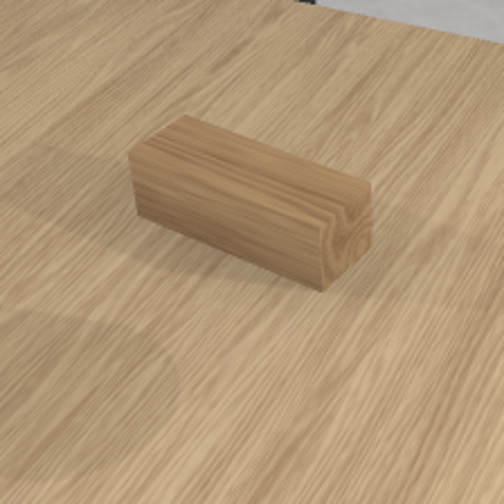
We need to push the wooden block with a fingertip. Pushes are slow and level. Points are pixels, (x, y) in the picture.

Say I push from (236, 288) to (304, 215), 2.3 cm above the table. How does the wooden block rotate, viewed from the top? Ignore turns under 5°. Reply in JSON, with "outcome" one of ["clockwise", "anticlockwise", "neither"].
{"outcome": "anticlockwise"}
